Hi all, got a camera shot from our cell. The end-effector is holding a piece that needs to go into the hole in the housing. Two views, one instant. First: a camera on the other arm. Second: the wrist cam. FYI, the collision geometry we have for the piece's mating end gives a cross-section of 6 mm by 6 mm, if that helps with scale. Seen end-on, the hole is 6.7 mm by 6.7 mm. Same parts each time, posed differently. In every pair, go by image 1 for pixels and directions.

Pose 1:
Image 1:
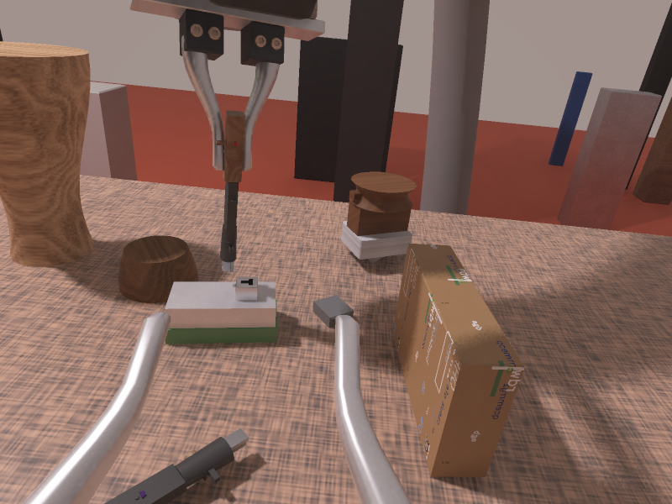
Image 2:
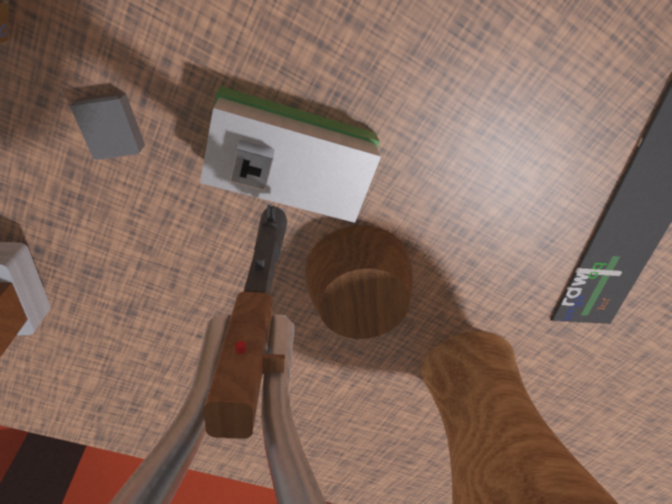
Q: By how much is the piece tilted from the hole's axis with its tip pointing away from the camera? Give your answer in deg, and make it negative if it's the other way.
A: 3
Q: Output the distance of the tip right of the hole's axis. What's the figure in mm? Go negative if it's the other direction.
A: -10.8
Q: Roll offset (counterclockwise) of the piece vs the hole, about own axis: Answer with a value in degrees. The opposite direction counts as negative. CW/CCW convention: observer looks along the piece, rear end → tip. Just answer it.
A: 13
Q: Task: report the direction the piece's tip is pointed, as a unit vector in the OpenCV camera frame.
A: [-0.16, 0.85, 0.49]
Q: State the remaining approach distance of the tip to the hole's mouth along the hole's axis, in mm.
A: 0.7 mm

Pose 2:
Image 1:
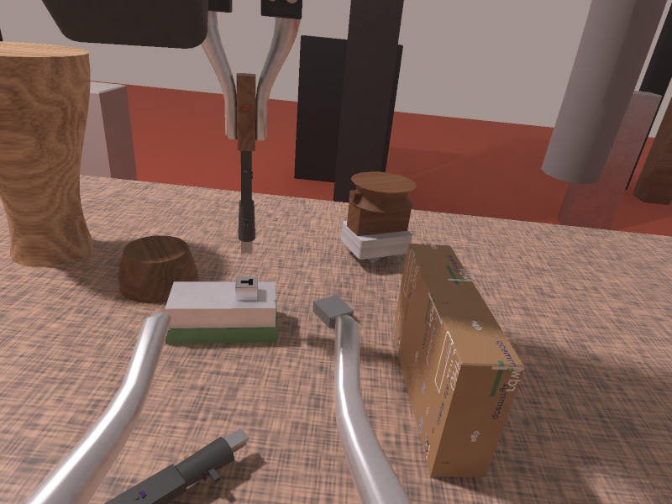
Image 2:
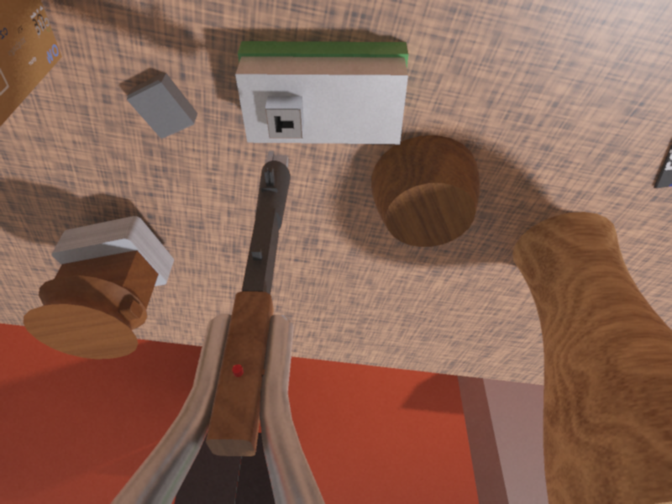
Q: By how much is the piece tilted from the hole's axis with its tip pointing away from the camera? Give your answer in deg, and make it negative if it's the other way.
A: 0
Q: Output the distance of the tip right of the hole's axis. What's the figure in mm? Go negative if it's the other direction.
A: 0.0
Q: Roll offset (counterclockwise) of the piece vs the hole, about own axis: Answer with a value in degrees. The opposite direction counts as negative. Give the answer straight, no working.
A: 0
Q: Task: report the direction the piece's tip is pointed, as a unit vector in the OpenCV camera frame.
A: [-0.09, 0.89, 0.46]
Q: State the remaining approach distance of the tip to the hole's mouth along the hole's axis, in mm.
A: 19.3 mm

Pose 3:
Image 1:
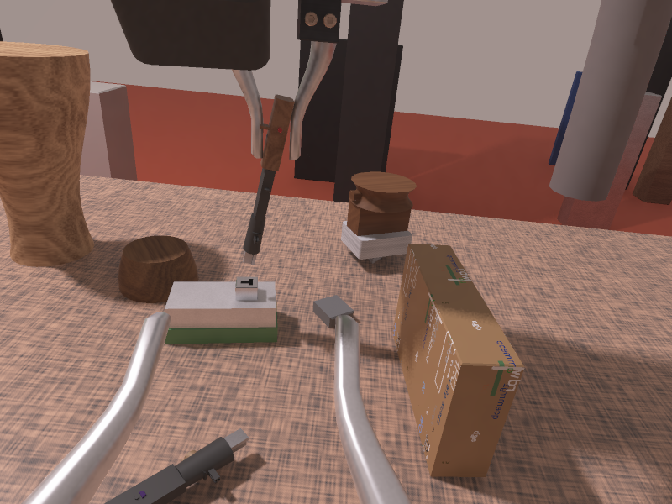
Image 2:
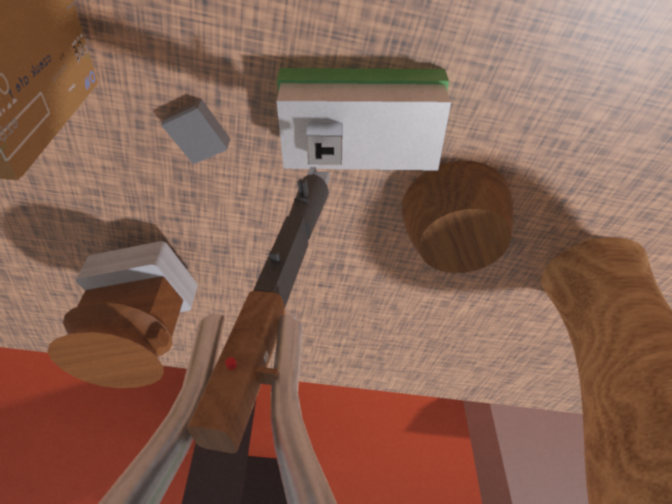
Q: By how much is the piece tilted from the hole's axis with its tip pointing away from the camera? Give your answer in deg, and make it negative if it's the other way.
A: 3
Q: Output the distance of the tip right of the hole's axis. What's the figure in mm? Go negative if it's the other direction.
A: 0.9
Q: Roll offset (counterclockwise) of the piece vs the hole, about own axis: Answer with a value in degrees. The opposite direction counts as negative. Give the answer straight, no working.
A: 6
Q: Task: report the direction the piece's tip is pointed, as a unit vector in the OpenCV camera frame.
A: [-0.27, 0.85, 0.46]
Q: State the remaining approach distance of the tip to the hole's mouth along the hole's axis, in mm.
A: 12.2 mm

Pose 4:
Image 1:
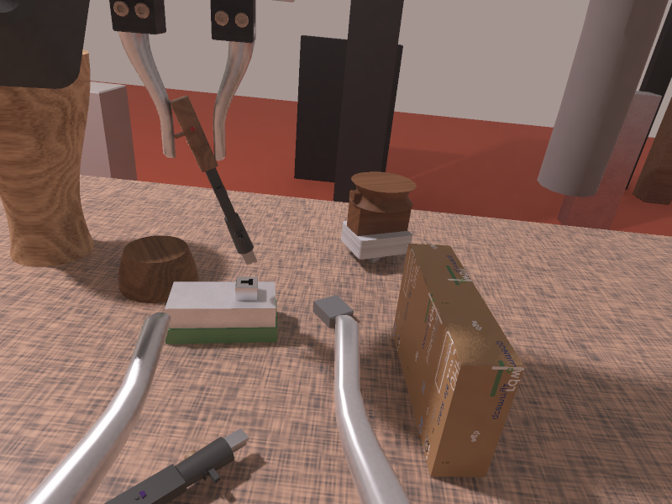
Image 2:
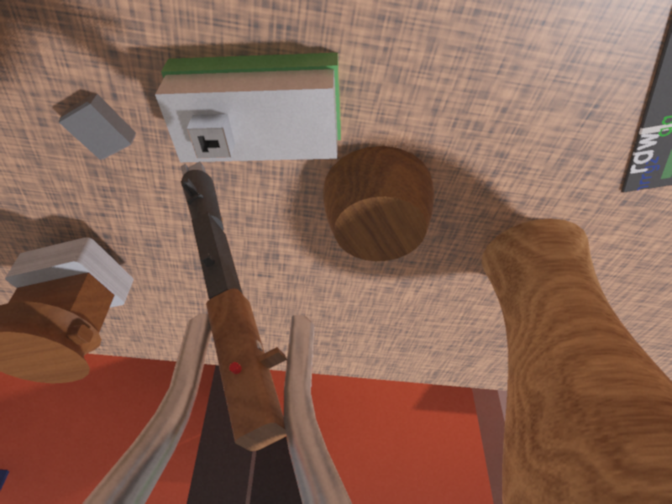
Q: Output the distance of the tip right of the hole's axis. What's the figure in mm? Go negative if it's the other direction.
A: 2.5
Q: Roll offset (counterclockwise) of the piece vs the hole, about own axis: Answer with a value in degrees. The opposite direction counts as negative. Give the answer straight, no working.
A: 16
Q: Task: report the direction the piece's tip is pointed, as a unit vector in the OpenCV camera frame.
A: [0.27, 0.83, 0.49]
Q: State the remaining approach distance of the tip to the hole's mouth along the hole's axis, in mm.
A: 12.8 mm

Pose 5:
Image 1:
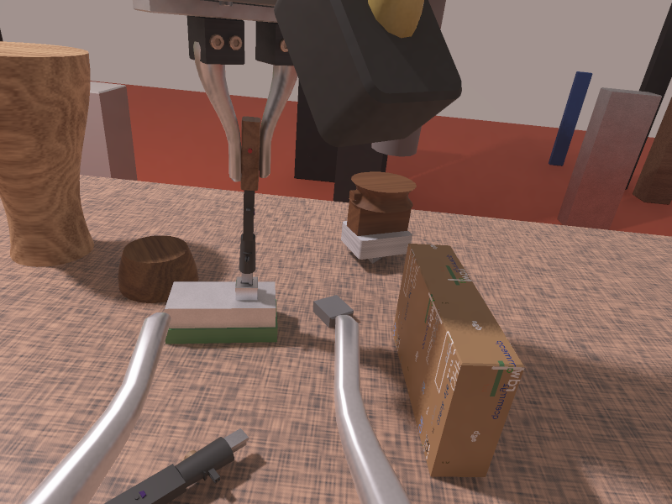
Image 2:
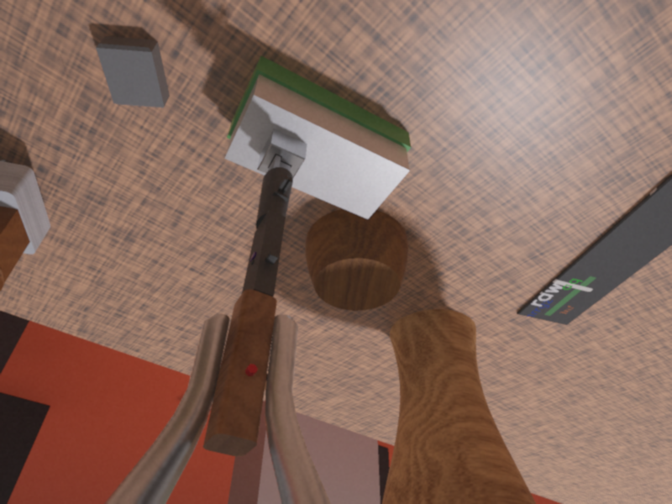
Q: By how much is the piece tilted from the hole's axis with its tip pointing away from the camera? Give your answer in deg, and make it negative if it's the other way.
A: 2
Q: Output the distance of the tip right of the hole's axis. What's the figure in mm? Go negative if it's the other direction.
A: 0.1
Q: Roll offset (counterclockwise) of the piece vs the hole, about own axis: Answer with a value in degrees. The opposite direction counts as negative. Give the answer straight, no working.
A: -1
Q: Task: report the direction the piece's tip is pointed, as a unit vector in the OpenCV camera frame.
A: [-0.12, 0.87, 0.48]
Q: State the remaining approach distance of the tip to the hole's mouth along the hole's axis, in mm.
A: 0.3 mm

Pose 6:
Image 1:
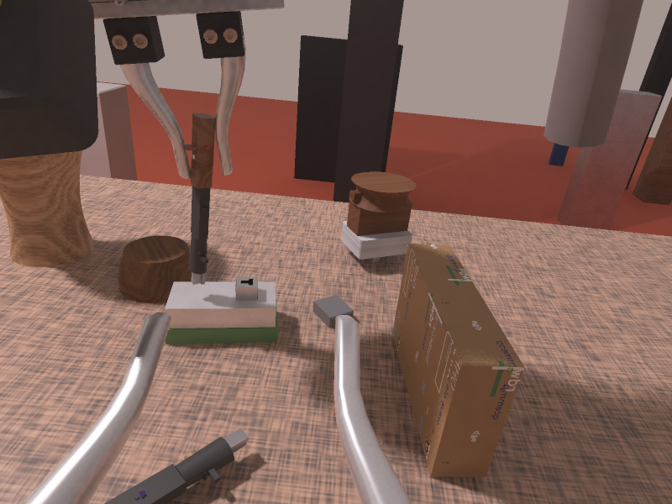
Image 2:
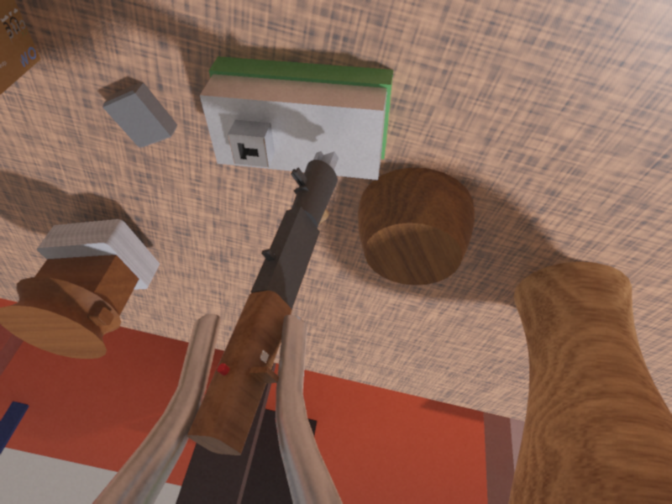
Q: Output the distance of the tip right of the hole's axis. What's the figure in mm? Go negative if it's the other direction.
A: -26.8
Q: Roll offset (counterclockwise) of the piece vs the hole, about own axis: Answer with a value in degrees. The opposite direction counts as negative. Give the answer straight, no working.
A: 30
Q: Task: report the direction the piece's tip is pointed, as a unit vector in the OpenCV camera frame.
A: [-0.17, 0.88, 0.44]
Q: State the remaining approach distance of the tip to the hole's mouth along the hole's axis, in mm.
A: 0.5 mm
